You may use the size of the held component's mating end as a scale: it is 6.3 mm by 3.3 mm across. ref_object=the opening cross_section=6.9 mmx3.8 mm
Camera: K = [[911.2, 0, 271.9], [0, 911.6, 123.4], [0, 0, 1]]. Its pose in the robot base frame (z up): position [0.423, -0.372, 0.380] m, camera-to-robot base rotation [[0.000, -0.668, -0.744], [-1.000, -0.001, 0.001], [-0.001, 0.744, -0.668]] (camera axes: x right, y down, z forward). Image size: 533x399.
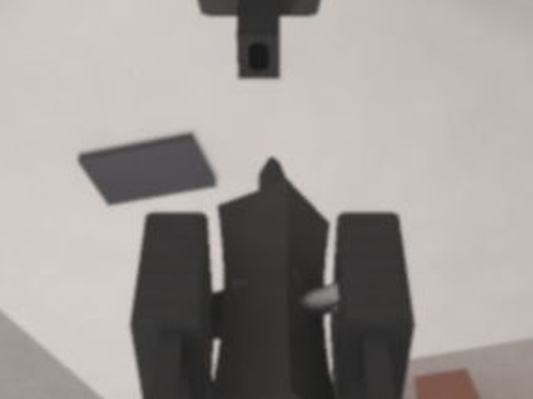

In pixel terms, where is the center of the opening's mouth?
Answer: (258, 57)
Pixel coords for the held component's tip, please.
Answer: (274, 161)
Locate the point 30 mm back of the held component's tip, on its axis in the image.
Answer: (274, 335)
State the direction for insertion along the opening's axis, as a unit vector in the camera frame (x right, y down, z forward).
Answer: [0.00, -0.75, 0.66]
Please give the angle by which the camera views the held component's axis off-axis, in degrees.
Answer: 51°
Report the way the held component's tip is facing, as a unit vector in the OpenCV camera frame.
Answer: [0.00, -0.75, 0.66]
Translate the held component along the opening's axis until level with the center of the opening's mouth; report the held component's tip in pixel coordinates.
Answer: (274, 51)
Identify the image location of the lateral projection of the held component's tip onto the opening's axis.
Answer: (257, 167)
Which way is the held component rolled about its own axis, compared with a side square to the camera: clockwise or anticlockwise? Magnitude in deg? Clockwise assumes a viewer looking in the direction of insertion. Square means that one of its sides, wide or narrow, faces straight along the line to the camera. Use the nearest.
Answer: Anticlockwise, 31°
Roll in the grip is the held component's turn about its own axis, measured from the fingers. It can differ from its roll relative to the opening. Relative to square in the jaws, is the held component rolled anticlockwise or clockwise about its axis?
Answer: Anticlockwise
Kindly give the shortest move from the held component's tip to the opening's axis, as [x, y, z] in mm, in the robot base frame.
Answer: [-1.5, 2.7, 0.0]
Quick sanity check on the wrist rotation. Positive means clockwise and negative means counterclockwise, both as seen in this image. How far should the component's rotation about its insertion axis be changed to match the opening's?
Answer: 31°
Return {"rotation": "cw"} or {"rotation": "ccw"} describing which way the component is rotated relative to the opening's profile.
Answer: {"rotation": "ccw"}
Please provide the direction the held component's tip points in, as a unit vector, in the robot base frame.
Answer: [0.01, 0.00, -1.00]
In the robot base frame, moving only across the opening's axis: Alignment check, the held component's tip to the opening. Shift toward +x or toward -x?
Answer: -x
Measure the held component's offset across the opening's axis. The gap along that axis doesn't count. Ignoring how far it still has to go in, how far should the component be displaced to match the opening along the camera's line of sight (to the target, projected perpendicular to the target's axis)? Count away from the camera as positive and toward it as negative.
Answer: +1.5 mm
